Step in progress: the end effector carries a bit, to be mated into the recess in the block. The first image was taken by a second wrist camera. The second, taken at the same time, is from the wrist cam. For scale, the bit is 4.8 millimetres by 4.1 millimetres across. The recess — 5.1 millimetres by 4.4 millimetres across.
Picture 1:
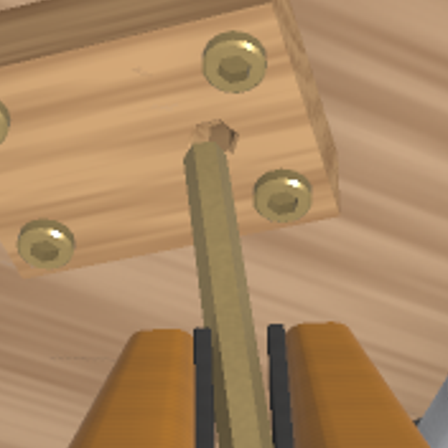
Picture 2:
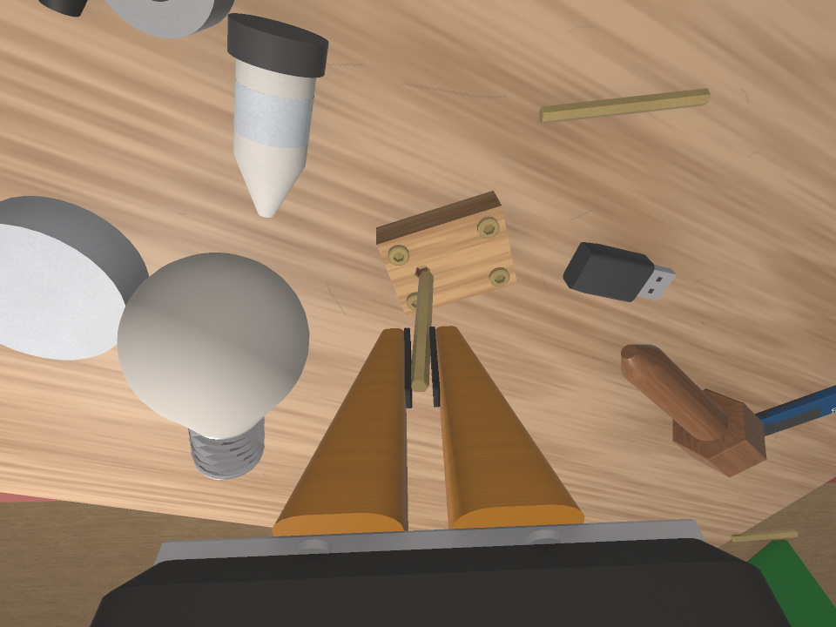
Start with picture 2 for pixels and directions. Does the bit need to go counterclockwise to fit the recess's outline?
Yes
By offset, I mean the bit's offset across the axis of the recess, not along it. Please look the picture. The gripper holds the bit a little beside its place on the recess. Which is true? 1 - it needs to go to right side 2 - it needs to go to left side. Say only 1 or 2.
2
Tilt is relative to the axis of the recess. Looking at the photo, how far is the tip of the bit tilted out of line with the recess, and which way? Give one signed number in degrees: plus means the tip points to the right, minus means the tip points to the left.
8°
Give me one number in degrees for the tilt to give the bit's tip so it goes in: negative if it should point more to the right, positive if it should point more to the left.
+8°
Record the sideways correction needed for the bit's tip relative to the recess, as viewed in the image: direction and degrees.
Left, 8°
